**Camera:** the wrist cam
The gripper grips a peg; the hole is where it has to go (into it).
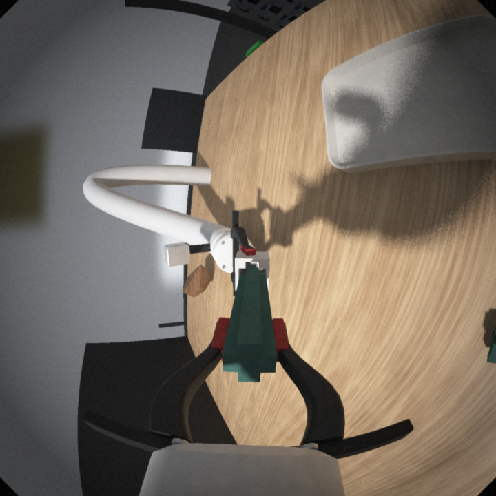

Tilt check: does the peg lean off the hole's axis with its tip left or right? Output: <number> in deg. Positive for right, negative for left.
0
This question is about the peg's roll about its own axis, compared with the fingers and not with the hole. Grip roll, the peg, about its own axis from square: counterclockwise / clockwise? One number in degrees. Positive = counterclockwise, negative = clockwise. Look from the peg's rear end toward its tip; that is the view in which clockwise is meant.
0
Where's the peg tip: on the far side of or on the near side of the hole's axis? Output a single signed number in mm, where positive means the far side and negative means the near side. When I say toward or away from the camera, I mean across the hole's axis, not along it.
0.0
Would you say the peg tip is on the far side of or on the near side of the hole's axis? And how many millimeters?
0.0 mm
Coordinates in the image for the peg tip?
[252, 279]
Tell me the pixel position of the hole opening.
[252, 275]
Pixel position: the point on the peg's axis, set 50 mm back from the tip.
[251, 303]
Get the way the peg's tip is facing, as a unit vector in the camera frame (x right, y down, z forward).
[0.03, -0.20, 0.98]
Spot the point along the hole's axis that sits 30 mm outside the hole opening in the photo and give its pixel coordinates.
[251, 286]
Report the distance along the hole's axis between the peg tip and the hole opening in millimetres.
Can't tell exactly from this far: roughly 8 to 29 mm. A closer look would settle it.
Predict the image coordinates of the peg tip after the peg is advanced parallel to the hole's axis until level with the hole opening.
[253, 275]
